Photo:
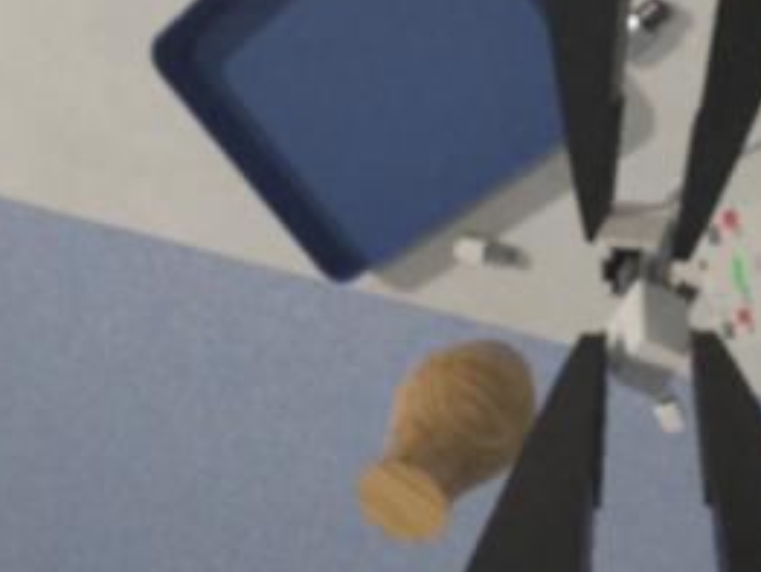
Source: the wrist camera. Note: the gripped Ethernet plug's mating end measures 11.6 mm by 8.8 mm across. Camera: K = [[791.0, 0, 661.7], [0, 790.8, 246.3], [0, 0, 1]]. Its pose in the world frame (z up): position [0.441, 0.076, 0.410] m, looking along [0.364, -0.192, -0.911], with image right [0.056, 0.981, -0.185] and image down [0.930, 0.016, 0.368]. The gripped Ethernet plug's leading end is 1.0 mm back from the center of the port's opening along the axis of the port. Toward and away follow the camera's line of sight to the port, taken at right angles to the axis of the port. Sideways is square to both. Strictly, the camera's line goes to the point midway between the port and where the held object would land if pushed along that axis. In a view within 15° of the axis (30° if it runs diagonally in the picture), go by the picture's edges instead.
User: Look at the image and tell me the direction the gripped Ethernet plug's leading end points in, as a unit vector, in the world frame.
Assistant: [-0.15, -0.21, -0.97]
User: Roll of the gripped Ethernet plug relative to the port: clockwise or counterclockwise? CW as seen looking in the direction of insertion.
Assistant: Clockwise
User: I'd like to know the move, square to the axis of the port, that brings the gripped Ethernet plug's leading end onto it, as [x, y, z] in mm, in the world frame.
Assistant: [-0.2, -4.5, 0.0]
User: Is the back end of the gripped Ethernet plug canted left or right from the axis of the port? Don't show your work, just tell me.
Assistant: Right
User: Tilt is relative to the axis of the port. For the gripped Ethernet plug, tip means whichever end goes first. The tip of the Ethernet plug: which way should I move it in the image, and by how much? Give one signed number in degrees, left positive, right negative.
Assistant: -13.4°
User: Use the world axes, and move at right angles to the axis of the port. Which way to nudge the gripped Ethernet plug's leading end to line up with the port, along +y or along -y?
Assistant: -y
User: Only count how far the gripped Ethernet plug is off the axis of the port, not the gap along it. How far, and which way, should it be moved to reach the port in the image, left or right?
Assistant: 4.1 mm left
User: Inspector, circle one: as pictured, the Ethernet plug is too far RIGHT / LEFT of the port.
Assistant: Right
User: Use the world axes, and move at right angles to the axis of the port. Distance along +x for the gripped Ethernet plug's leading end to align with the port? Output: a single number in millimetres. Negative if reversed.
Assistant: -0.2
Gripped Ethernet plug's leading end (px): [645, 275]
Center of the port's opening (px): [627, 272]
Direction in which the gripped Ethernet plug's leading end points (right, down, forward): [-0.04, -0.50, 0.86]
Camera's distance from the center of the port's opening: 17.8 cm
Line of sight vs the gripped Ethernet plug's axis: 32.2 degrees
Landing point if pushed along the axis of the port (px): [646, 273]
